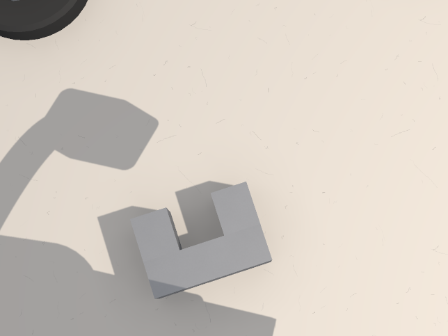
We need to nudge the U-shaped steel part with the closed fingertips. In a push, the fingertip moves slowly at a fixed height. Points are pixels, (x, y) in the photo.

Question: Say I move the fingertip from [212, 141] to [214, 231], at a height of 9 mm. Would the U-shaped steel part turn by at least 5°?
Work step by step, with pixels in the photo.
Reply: In the photo, it goes mostly down.
The center of mass is at [203, 245].
The push's line passes right of the center of mass.
Pushing down, right of the center of mass, turns it clockwise.
Answer: Yes.
